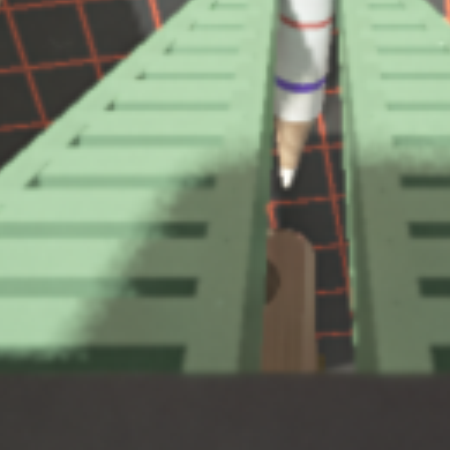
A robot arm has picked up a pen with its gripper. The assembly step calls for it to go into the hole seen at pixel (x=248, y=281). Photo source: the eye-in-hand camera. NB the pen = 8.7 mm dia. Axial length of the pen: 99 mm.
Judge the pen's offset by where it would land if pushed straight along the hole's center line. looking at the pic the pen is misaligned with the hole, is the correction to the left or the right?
to the left
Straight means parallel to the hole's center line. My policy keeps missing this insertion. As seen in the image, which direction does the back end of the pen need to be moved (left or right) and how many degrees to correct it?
Left, 5 degrees
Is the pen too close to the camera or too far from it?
Too far
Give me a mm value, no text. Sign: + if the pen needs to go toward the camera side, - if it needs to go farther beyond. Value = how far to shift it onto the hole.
4.2
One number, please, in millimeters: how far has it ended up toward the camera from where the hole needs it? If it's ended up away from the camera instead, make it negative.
-4.2 mm
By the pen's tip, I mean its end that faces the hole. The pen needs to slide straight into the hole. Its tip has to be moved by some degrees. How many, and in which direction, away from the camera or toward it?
2 degrees, away from the camera.
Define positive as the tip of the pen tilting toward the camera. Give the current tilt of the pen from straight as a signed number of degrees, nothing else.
2
